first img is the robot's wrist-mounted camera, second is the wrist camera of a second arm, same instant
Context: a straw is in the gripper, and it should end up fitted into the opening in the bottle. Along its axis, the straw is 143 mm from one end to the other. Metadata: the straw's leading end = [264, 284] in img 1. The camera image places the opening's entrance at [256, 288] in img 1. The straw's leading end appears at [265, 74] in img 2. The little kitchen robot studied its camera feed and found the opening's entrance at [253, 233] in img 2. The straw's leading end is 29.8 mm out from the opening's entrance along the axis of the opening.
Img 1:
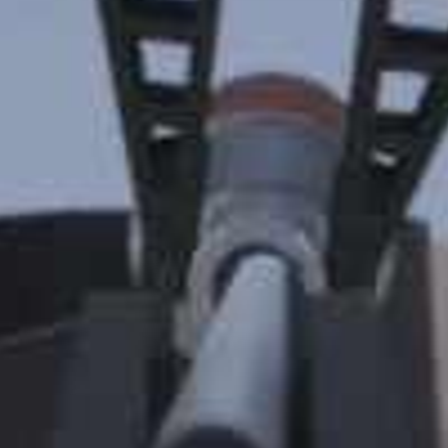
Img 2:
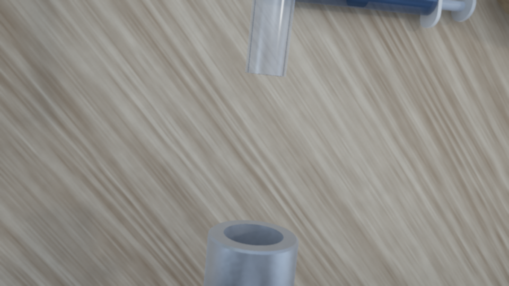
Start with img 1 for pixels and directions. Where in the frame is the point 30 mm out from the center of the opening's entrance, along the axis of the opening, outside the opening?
[250, 333]
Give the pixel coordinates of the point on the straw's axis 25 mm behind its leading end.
[259, 302]
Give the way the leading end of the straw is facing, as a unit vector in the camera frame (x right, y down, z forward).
[0.02, 0.14, 0.99]
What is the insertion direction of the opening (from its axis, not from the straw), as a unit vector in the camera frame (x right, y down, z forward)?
[0.02, 0.04, 1.00]
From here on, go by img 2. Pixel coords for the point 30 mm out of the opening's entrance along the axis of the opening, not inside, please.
[268, 77]
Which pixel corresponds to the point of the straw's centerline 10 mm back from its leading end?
[272, 13]
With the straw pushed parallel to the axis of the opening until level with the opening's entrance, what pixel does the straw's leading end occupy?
[249, 244]
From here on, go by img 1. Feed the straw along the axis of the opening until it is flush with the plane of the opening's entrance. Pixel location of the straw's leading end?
[268, 244]
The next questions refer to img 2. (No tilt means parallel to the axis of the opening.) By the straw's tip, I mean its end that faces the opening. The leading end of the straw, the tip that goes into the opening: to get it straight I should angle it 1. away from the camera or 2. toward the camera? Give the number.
2
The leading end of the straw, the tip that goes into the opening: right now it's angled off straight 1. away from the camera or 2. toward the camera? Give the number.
1
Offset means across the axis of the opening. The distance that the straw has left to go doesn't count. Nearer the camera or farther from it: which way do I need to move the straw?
Farther from it.
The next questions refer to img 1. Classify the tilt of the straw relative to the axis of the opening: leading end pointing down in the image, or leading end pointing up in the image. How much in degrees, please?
5.7° down
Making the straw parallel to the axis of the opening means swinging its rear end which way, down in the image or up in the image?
down
